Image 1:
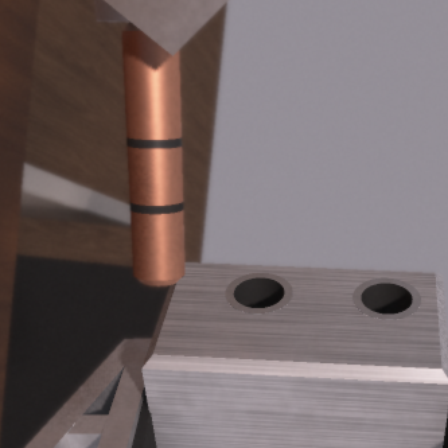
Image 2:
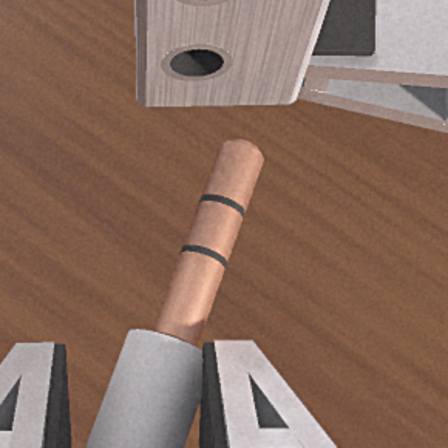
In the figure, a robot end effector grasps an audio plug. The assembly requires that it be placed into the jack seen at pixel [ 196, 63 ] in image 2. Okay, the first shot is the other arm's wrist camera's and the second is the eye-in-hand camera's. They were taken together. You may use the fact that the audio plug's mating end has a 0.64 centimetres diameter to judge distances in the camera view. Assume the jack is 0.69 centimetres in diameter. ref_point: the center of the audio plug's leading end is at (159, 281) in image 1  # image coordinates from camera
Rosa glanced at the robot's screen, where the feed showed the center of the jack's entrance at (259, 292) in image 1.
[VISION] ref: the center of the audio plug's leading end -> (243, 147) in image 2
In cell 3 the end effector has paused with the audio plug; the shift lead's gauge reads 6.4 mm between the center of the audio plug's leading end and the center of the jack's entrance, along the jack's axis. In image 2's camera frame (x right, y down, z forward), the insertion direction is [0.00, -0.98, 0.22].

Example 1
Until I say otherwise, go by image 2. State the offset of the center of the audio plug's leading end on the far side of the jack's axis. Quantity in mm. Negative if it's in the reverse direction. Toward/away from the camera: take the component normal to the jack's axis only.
12.0

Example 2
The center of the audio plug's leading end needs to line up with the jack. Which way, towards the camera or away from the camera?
towards

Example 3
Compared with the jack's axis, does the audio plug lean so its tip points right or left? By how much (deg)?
20.4 deg right

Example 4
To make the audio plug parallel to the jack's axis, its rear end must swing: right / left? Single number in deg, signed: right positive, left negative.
20.4
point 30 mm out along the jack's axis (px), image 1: (248, 77)
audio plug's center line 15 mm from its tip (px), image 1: (155, 158)
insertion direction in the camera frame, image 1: [0.01, 0.76, 0.64]
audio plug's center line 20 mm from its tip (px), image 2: (195, 279)
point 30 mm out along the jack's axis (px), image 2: (203, 289)
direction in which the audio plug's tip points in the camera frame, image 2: [0.35, -0.92, 0.20]
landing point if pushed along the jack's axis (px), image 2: (242, 104)
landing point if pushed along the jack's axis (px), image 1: (165, 321)

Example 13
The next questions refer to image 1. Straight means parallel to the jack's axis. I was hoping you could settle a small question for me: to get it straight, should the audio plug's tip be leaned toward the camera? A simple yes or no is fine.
No
